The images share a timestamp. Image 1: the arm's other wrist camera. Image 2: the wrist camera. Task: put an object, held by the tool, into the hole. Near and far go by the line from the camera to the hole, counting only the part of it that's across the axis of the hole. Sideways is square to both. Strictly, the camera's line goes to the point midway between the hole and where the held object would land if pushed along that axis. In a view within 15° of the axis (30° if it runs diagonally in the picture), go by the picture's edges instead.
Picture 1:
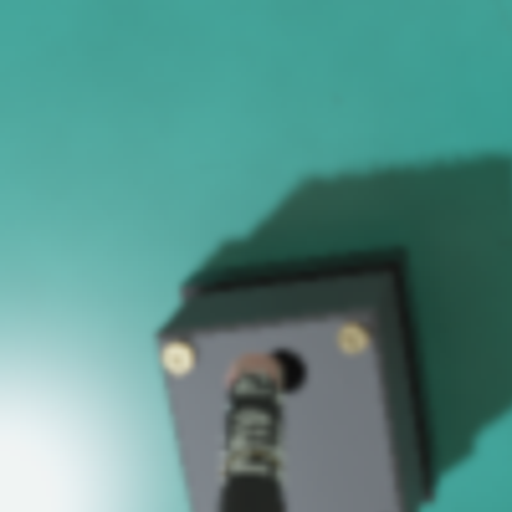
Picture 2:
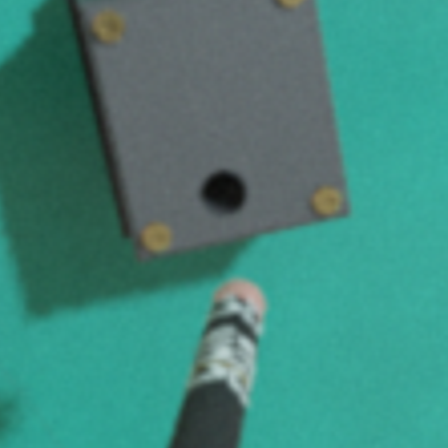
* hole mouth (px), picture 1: (283, 371)
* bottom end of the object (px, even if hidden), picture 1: (255, 375)
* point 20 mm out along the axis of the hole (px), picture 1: (266, 401)
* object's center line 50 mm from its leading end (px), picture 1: (252, 481)
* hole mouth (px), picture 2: (223, 193)
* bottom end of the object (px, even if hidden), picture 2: (238, 304)
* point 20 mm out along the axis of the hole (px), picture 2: (234, 213)
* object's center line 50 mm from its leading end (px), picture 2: (217, 392)
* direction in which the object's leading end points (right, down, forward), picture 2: [0.01, -0.32, 0.95]
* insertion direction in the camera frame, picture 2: [-0.18, -0.33, 0.93]
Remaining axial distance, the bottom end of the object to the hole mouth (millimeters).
Can't tell exactly at this size: about 19 to 51 mm. A closer look would settle it.
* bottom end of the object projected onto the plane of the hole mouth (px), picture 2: (215, 250)
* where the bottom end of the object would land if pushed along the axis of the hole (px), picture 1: (294, 315)
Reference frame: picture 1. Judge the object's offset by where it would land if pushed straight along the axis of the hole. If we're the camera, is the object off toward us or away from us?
toward us
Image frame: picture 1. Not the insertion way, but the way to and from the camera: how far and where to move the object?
12.2 mm farther from the camera
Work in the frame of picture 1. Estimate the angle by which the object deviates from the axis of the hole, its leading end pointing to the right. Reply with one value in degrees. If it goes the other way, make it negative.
-10
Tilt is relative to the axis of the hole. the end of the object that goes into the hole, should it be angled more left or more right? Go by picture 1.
right
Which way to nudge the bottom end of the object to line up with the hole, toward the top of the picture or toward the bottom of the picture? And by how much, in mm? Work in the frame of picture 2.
up, 12.8 mm
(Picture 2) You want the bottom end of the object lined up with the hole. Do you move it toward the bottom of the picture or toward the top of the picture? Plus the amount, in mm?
up, 12.8 mm
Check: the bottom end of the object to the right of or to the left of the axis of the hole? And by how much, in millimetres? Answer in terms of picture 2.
left, 2.3 mm
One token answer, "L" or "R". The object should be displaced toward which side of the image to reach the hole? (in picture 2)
R
